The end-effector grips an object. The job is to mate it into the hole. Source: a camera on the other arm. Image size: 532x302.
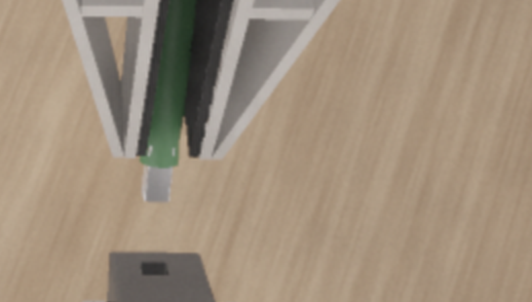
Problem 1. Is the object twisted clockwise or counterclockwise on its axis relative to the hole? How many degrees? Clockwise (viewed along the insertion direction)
Unclear from this view: somewhere between 5° clockwise and 33° counterclockwise. I'd look again from closer, or from another side.

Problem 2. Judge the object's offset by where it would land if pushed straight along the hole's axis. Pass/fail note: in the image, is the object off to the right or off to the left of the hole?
Off to the left

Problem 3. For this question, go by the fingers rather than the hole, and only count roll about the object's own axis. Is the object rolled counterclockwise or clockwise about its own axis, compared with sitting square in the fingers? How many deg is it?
Can't tell exactly from this view: probably between 20° clockwise and 19° counterclockwise. A closer look or another angle would help.

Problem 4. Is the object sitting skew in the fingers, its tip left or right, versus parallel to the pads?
left

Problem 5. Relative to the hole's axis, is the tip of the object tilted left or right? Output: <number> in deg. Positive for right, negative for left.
-2

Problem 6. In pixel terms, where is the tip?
[155, 197]

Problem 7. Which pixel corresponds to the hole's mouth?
[154, 268]

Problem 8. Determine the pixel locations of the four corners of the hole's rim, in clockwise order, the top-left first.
[140, 261], [166, 262], [169, 275], [142, 275]

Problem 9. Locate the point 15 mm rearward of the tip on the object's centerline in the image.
[165, 101]

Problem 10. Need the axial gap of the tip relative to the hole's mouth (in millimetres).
11

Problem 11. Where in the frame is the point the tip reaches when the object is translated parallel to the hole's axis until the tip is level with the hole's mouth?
[150, 263]

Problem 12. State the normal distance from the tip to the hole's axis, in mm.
2
